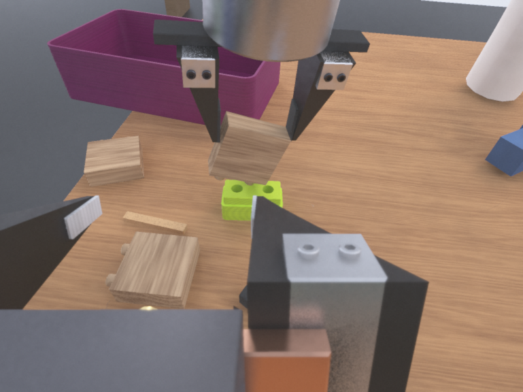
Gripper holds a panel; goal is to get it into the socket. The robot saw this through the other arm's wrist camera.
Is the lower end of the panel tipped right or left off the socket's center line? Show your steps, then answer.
Lower end at (234, 179)
50 mm back along its center line: (256, 131)
If it were straight, that would be at (232, 128)
The difference has a component of 24.2 px right
At about 1.4 px/mm, that's 24.2 / 1.4 = 17.3 mm
Its back end leans asin(17.3 / 50) = 20° that way, so its lower end points left
=> Left
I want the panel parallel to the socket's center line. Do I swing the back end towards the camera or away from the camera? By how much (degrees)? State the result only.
Towards, 1°
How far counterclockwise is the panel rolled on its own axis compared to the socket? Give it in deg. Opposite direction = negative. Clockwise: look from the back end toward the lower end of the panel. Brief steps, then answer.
Across its lower end, its midline runs from (213, 176) to (253, 183)
Matched to the socket, that would run from (214, 173) to (253, 185)
So it's rolled about 10° counterclockwise
=> +10
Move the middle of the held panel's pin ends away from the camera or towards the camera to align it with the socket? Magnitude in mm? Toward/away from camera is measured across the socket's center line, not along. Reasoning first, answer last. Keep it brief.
Lower end at (234, 179), socket at (252, 188)
Gap along the axis ≈ 7.0 mm
Pushed straight in, it lands at (234, 185)
Its miss has a component of 3.0 px away from the camera
Scale that way ≈ 0.83 px/mm
Offset = 3.0 / 0.83 = 3.6 mm
=> Towards, 3.6 mm
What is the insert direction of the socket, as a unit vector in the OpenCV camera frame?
[-0.04, 0.70, 0.71]
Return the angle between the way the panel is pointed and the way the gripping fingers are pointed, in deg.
17°
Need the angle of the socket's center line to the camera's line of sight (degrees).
46°
